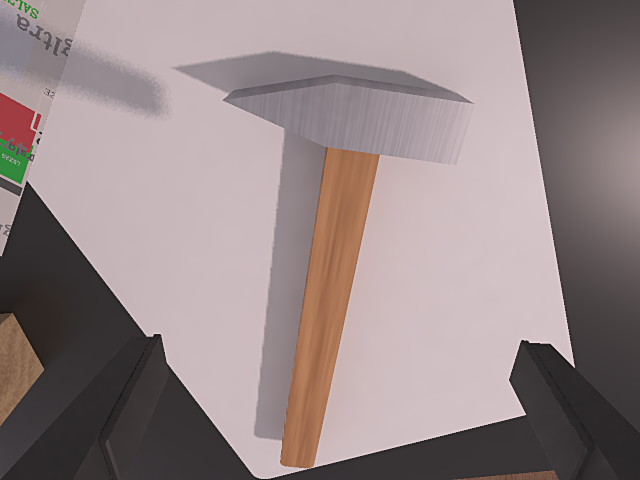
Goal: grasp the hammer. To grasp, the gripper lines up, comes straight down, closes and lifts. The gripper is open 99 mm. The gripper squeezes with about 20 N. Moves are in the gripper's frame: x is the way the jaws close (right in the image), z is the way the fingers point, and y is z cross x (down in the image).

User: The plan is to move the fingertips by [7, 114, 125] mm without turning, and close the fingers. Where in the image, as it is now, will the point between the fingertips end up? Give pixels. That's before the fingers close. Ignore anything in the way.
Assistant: [338, 351]

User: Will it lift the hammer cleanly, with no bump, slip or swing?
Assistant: No

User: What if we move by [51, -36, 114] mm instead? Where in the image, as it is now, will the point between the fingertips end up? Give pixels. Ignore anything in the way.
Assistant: [441, 131]

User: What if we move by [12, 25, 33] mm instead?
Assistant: [364, 345]

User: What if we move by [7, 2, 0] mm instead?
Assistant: [365, 363]

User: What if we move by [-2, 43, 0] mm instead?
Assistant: [329, 454]
